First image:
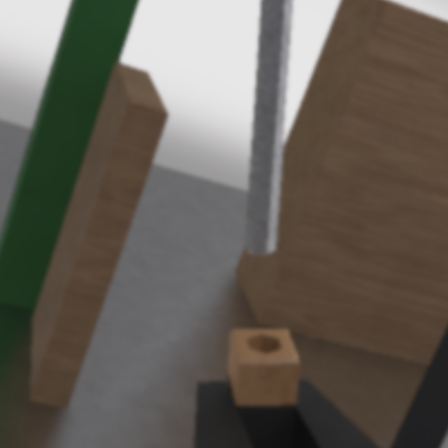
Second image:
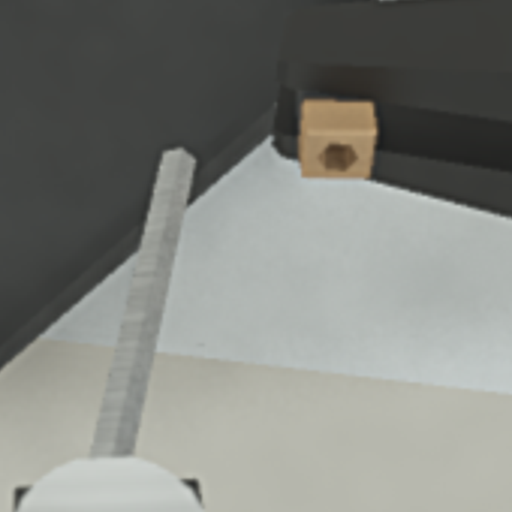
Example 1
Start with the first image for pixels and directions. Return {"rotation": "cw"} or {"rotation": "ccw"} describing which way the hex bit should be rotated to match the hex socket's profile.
{"rotation": "cw"}
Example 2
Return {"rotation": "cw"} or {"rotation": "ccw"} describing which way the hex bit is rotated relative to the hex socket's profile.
{"rotation": "ccw"}
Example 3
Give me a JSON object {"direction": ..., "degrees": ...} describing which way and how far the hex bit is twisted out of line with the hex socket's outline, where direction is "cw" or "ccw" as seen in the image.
{"direction": "ccw", "degrees": 17.9}
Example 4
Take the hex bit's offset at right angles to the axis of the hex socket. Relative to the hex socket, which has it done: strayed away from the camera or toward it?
away
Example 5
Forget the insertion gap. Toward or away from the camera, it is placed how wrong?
Too far away from the camera
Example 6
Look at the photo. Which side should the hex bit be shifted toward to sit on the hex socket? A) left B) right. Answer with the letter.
B
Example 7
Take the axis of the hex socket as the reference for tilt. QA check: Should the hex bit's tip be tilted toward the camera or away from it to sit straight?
The tip should be tilted 5.6° away from the camera.
